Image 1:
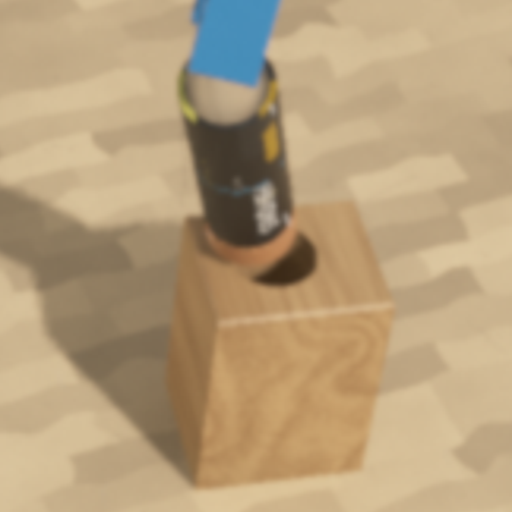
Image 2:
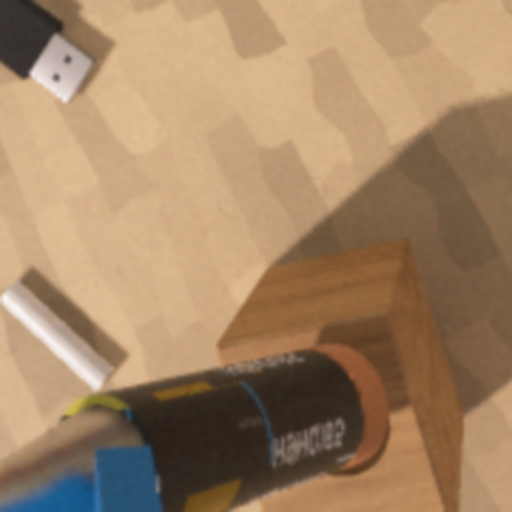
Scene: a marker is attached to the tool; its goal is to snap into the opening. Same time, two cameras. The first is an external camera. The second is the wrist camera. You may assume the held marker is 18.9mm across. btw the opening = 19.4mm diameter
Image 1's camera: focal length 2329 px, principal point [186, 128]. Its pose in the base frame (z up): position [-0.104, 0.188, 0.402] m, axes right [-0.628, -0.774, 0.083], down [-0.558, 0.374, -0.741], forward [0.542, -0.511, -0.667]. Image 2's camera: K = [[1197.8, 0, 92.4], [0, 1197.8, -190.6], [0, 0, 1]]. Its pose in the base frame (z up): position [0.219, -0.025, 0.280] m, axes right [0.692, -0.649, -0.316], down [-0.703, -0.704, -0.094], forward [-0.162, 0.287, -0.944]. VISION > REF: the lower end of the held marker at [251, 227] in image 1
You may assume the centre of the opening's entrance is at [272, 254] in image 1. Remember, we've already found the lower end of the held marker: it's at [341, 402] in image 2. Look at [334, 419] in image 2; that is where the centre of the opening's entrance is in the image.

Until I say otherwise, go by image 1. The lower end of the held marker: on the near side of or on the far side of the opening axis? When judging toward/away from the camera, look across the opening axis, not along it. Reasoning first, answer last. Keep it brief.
Image 1: leading end at [251, 227], opening at [272, 254]
Image 2: leading end at [341, 402], opening at [334, 419]
Let g be the gap along the axis, d the offset away from image 1's camera, and s the offset to the right in image 1
s ≈ -5.2 mm
In image 1 it looks 5.1 mm out along the axis: 0.71 g + 0.7 d + 0.01 s = 5.1
In image 2 it looks 0.2 mm across the axis (right is positive): 0.96 d + 0.27 s = 0.2
Solving: g = 5.6 mm, d = 1.7 mm
Answer: Far side
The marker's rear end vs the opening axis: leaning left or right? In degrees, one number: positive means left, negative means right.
+7
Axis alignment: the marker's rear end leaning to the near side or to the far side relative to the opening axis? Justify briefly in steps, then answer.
If it were straight, the marker would be seen about 46° from end-on
It's seen about 24° from end-on
Its rear end leans 46 - 24 = 22° to the near side, so its leading end points to the far side
Answer: Near side
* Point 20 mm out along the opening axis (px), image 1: [283, 186]
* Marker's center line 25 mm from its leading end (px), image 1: [242, 176]
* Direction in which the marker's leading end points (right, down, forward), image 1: [0.10, 0.45, 0.89]
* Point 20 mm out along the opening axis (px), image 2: [319, 466]
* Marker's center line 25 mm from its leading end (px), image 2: [264, 424]
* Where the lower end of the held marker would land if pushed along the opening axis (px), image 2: [345, 390]
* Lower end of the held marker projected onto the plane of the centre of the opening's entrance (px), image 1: [249, 245]
